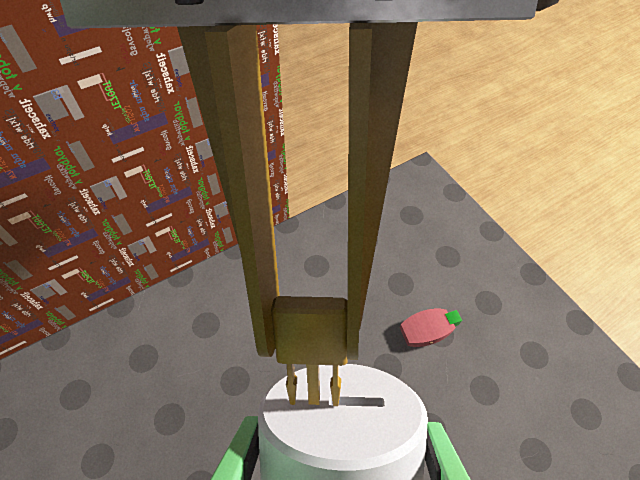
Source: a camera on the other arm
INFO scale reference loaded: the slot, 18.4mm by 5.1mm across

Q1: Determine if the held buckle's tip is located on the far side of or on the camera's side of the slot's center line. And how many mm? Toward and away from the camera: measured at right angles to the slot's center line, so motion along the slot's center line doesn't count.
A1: 1.7 mm to the camera's side
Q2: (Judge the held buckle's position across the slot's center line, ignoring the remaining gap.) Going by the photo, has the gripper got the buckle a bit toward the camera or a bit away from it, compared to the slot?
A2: A bit toward the camera, 1.7 mm.
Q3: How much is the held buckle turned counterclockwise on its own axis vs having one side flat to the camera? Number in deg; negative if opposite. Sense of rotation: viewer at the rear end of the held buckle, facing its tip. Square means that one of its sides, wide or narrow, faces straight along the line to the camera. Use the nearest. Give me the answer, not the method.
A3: -7
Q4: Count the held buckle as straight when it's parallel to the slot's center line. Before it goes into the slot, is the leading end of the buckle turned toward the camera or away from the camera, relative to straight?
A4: away
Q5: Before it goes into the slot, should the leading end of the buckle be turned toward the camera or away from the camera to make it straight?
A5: toward
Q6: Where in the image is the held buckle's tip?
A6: (314, 400)
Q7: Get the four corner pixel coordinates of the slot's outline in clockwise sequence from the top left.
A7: (329, 396), (383, 397), (385, 406), (328, 405)
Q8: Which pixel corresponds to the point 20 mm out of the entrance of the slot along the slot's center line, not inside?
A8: (357, 347)
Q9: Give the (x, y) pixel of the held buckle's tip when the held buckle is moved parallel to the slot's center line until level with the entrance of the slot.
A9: (314, 403)
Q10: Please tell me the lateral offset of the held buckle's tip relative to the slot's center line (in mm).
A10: 14.1
